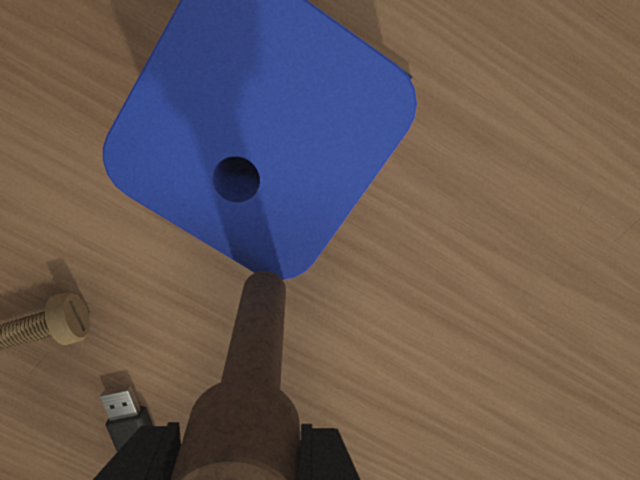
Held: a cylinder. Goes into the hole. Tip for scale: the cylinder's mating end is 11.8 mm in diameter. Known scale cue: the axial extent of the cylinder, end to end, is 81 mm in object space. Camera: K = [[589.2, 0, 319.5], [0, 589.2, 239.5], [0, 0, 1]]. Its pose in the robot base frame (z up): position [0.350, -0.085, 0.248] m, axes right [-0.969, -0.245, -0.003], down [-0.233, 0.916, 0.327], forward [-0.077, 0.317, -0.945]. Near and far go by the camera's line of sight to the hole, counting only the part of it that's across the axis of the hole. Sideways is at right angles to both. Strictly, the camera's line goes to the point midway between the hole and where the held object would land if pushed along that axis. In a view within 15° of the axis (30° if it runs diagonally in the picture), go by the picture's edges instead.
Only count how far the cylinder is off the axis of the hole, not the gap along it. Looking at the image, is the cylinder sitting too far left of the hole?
No
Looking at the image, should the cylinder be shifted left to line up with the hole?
Yes
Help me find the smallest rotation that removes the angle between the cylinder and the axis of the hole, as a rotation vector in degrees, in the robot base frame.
[-1, 2, 0]
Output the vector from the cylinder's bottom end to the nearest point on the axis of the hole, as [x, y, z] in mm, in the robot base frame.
[13.8, -28.3, 0.0]
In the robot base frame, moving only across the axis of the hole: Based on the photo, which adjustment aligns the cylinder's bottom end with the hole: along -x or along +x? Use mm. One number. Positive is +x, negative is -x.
13.8
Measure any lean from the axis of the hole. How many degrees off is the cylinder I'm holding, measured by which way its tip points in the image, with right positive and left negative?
-1.6°
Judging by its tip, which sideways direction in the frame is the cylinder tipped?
Left
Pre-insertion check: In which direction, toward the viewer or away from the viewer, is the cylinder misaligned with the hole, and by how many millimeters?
Away from the viewer, 26.6 mm
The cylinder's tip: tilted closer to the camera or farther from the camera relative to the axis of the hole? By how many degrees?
1.3° farther
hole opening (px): (236, 179)
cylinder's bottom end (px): (264, 290)
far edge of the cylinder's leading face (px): (257, 309)
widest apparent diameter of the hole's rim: 48 px
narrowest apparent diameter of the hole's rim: 45 px
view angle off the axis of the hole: 15.5°
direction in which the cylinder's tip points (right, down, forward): [-0.03, -0.32, 0.95]
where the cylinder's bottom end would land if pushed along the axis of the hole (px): (265, 289)
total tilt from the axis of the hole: 2.0°
